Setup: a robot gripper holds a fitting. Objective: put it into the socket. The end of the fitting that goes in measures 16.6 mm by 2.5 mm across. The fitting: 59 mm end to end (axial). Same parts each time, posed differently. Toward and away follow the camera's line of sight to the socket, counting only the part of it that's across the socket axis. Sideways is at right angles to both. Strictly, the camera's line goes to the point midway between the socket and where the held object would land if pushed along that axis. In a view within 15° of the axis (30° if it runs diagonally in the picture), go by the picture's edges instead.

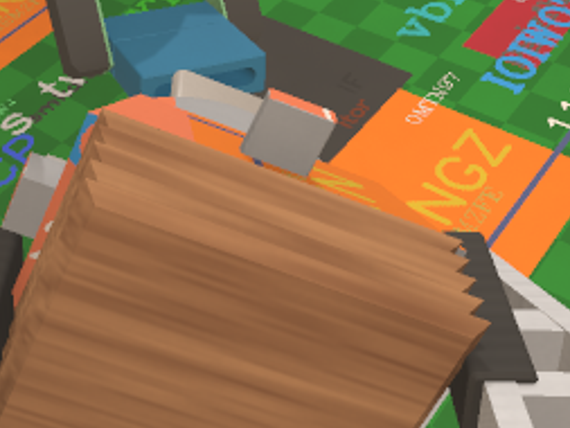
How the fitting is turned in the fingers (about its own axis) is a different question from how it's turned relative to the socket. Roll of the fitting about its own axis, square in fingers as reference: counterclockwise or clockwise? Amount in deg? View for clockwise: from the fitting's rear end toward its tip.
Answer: Clockwise, 23°
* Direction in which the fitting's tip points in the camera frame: [0.01, -0.41, 0.91]

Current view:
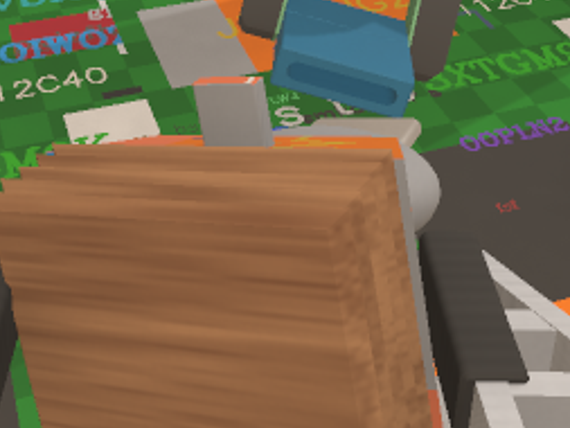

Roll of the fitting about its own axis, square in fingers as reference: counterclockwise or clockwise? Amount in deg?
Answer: Counterclockwise, 12°

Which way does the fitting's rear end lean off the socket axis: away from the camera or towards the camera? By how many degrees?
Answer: Towards, 6°
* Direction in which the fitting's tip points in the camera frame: [0.44, -0.29, 0.85]

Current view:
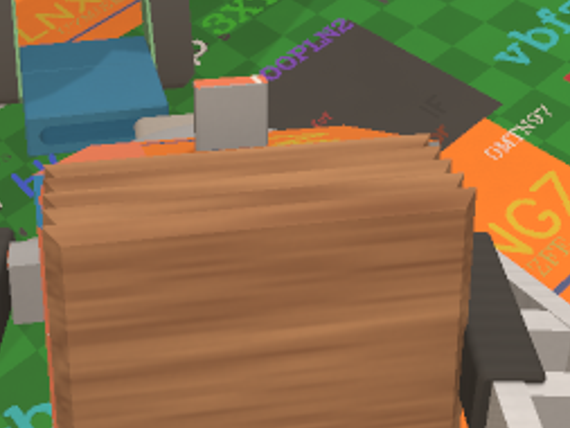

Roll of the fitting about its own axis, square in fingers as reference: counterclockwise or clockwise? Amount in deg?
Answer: Counterclockwise, 1°

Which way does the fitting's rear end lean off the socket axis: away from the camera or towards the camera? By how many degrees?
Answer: Towards, 8°
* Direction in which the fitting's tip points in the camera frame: [-0.16, -0.29, 0.94]

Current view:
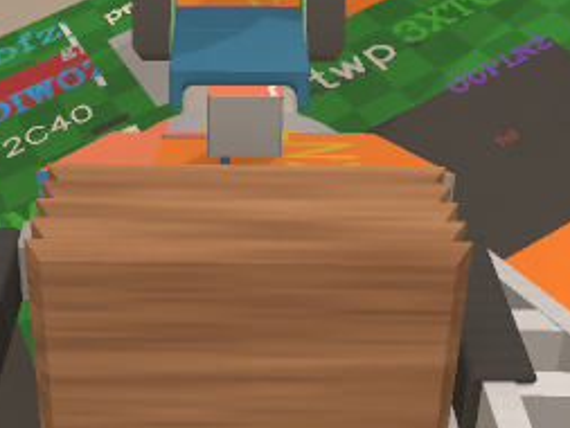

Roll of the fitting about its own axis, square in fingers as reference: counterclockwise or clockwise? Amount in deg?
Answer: 0°

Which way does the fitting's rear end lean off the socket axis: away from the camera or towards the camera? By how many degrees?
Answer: 0°
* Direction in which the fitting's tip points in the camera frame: [0.01, -0.41, 0.91]

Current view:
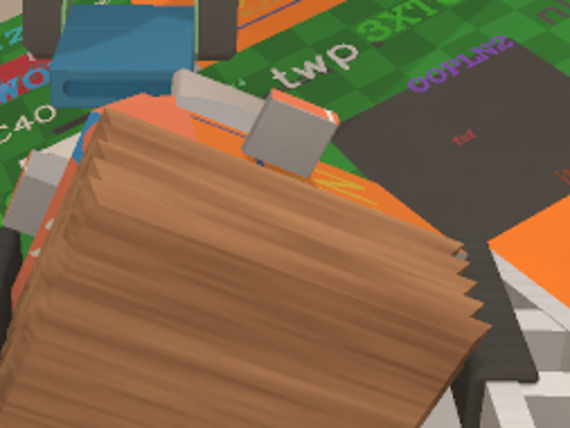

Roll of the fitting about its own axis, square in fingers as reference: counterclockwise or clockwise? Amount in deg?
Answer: Clockwise, 24°

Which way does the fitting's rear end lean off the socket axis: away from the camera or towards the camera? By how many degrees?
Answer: 0°
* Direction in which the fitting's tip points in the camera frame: [0.01, -0.41, 0.91]

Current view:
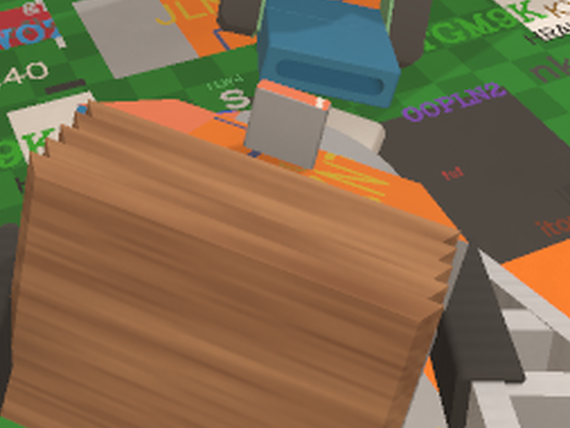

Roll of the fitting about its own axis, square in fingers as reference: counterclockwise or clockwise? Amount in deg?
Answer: Clockwise, 11°

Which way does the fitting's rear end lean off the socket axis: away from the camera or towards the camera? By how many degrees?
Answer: Towards, 8°
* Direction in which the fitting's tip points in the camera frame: [0.33, -0.32, 0.89]

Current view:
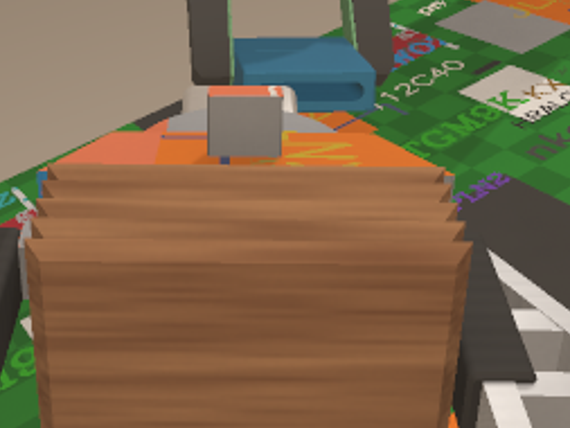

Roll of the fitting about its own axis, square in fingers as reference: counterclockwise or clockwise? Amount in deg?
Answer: 0°

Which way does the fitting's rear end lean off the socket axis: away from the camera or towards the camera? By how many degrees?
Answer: Away, 9°
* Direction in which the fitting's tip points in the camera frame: [0.01, -0.41, 0.91]

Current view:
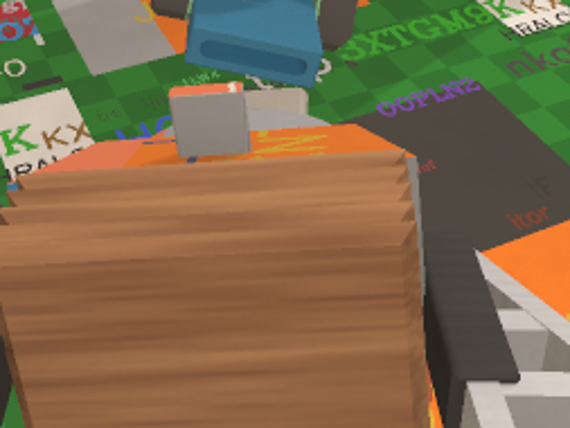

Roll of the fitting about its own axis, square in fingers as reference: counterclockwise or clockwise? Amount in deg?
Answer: Counterclockwise, 8°

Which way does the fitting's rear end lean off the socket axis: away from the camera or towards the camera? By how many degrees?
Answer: Towards, 1°
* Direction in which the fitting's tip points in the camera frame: [0.09, -0.39, 0.92]
